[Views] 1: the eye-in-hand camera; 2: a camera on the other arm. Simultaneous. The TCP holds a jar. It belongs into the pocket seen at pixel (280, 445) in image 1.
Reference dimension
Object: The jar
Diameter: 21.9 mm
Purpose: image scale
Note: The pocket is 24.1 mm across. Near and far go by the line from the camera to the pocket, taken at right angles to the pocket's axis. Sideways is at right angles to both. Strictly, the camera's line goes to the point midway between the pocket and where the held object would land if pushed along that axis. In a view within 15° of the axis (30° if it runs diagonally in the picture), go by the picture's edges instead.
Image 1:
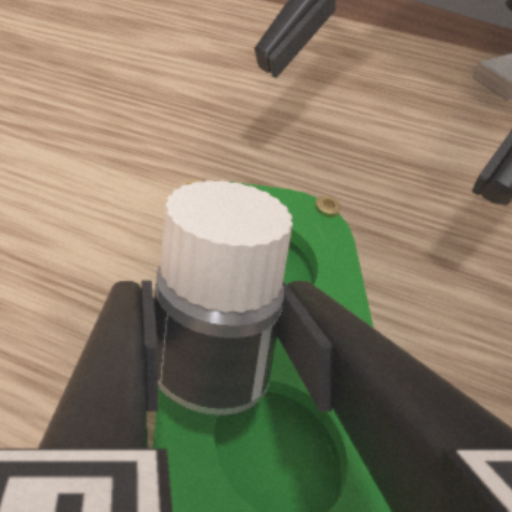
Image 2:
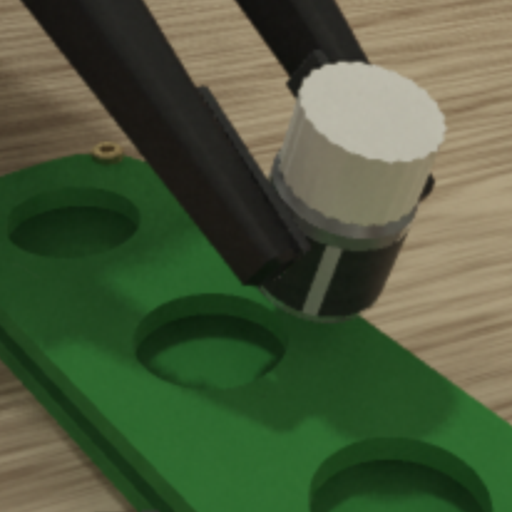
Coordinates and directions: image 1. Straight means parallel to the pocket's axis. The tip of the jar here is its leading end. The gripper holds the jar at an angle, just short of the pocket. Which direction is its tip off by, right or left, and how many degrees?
Right, 7 degrees

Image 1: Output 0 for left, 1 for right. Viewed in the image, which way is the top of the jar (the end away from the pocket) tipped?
0

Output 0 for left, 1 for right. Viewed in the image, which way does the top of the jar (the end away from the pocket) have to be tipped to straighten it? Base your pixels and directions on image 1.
1

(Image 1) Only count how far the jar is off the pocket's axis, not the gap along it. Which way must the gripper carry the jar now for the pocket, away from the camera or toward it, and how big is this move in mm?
Toward the camera, 1 mm.

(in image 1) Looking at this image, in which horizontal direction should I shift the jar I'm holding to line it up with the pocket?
To the right.

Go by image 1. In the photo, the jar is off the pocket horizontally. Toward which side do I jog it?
The right side

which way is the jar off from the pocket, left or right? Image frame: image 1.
left

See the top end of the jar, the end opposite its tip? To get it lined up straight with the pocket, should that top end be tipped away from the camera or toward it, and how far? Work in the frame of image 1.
Toward the camera, 16 degrees.
